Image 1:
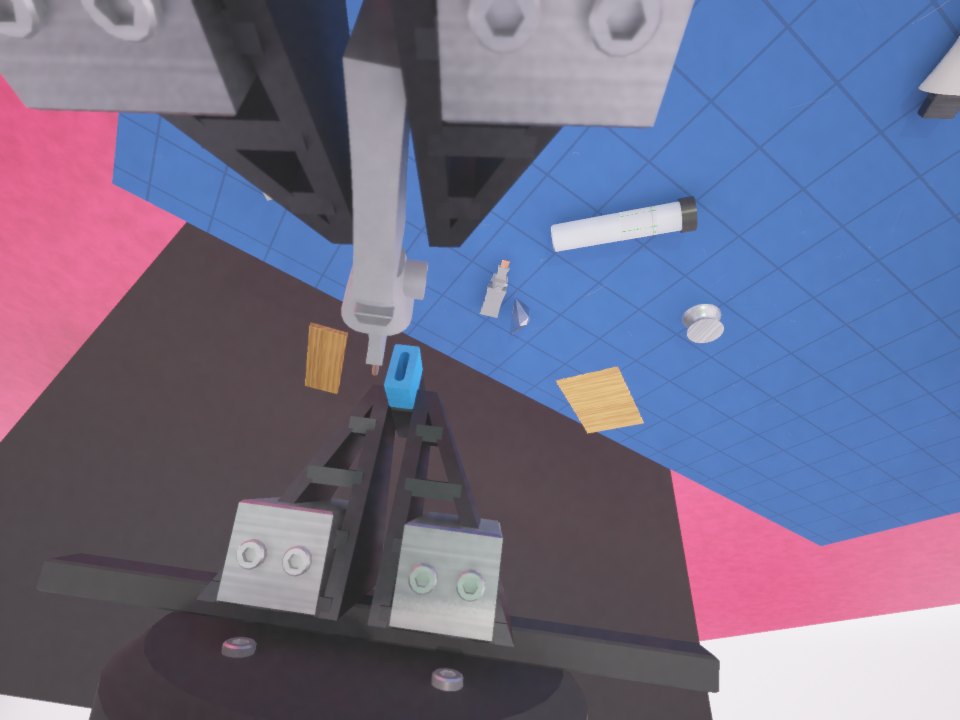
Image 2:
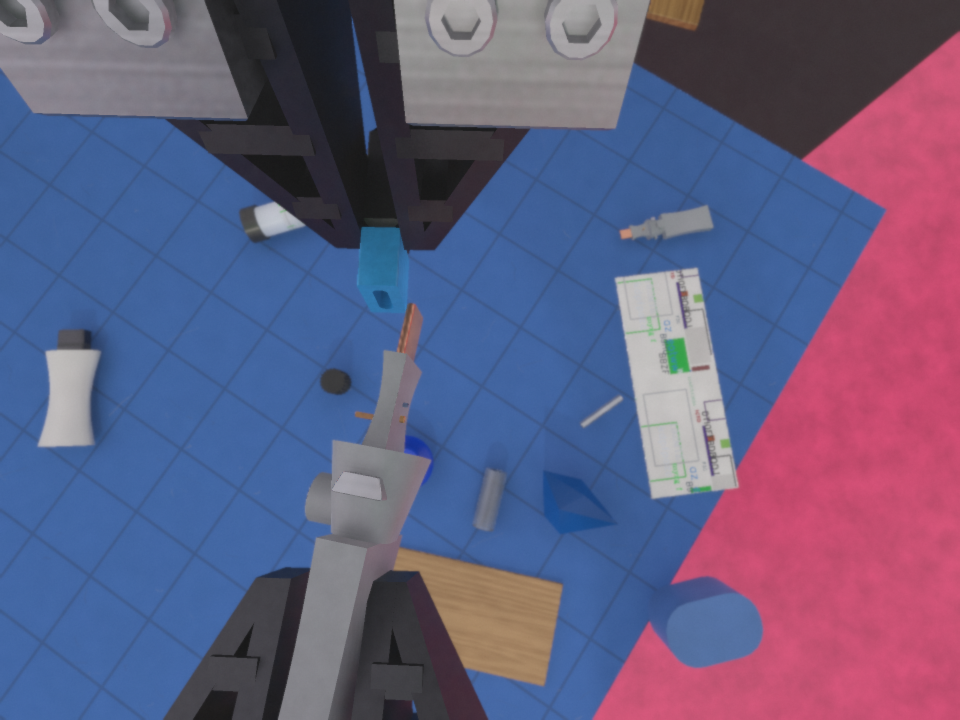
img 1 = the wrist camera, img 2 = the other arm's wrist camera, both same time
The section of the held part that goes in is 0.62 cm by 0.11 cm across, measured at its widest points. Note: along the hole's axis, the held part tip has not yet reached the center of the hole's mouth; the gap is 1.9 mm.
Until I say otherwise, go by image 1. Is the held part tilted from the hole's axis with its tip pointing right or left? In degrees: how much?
left, 9 deg

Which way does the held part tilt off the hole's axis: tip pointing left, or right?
left

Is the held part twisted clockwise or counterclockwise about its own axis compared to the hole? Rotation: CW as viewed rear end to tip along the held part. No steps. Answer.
counterclockwise

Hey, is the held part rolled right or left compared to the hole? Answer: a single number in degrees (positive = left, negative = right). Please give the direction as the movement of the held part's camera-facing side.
-6

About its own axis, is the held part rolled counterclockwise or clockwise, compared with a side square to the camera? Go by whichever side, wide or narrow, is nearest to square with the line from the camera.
clockwise

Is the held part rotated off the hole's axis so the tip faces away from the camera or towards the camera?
away

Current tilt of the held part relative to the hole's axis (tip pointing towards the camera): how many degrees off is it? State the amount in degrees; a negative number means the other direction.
-4
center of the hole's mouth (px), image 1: (402, 366)
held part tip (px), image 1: (376, 362)
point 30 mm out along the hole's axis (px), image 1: (380, 256)
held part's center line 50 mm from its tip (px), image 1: (384, 127)
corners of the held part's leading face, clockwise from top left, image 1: (376, 349), (381, 350), (377, 376), (371, 375)
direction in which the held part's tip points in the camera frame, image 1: [-0.18, 0.54, 0.82]
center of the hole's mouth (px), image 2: (383, 300)
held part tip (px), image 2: (415, 311)
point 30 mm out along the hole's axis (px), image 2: (368, 532)
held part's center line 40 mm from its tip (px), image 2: (341, 637)
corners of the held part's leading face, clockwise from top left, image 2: (406, 302), (415, 303), (424, 319), (416, 317)
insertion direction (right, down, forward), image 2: [0.02, -0.97, 0.24]
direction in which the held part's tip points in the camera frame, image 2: [0.18, -0.95, 0.24]
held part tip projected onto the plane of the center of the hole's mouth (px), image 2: (416, 297)
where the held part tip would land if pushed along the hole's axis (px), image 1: (378, 368)

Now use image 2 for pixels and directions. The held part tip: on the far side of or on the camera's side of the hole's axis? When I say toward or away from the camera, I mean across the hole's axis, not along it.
camera's side

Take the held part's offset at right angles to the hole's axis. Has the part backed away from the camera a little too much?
No

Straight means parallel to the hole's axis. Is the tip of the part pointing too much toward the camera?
Yes

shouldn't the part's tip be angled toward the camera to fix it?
no
